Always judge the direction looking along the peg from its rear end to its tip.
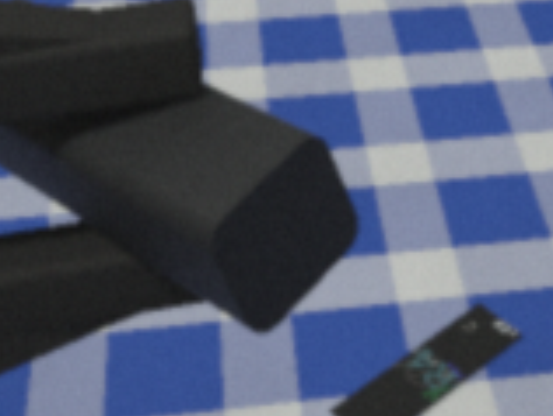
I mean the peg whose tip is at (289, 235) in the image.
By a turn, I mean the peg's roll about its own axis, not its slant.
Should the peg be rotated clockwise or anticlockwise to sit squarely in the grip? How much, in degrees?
Anticlockwise, 14.9 deg

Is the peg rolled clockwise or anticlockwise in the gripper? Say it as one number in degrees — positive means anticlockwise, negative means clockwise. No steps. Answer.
-14.9
